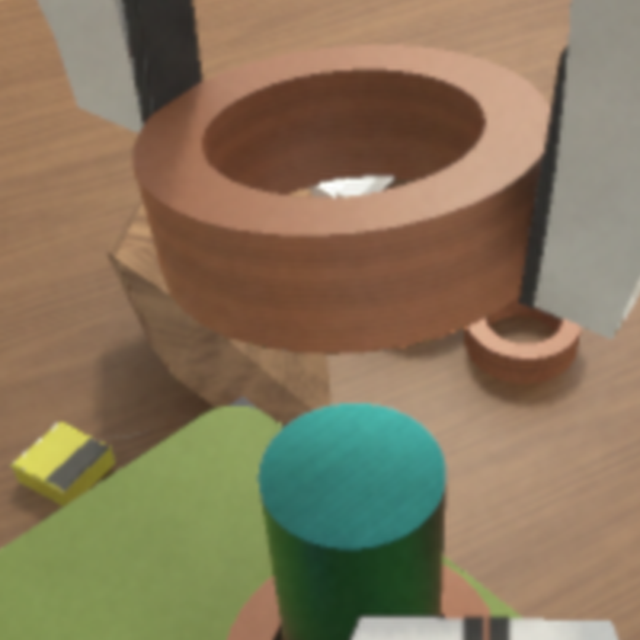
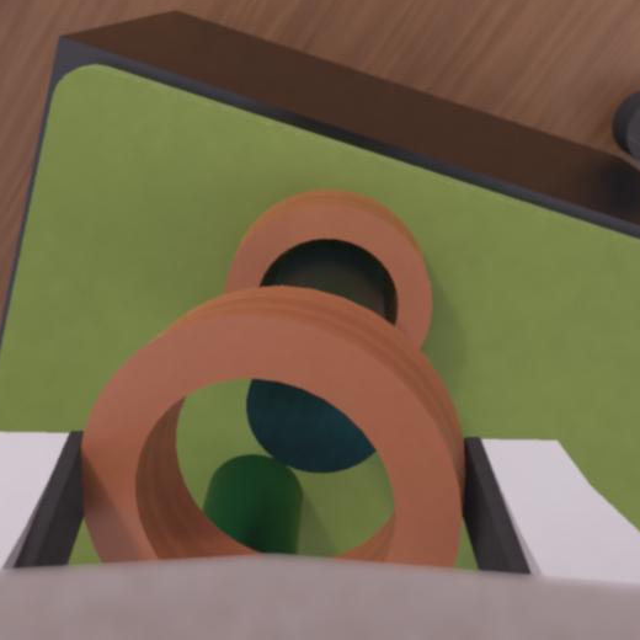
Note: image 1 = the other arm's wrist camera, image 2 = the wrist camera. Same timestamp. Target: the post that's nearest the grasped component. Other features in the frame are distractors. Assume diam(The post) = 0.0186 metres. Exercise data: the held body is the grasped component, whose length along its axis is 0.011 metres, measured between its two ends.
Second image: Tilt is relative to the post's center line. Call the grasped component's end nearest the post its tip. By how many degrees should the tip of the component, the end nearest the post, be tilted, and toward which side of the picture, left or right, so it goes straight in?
9° to the left
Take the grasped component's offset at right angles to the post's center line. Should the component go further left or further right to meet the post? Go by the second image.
right
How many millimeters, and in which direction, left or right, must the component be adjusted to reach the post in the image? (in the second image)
3 mm, right
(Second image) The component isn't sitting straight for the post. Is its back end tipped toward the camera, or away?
Toward
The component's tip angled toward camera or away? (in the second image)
away
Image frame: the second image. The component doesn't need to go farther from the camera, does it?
Yes, it does.
